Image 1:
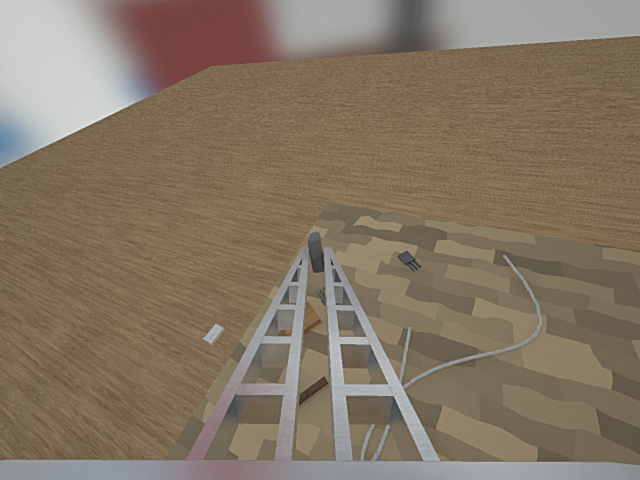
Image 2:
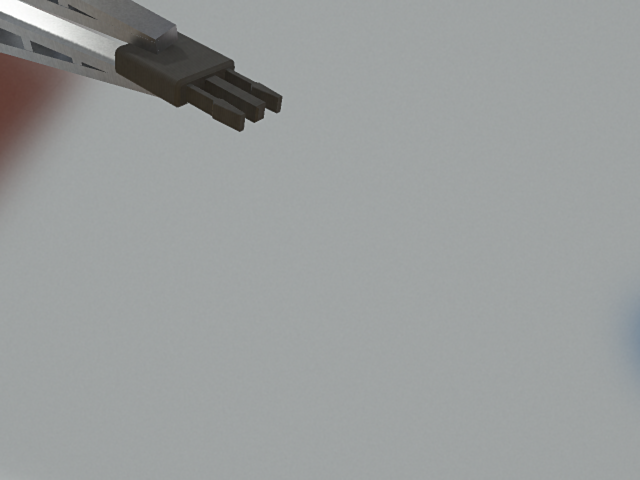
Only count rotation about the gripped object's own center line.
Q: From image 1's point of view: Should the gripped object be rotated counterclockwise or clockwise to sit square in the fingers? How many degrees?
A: 10° clockwise
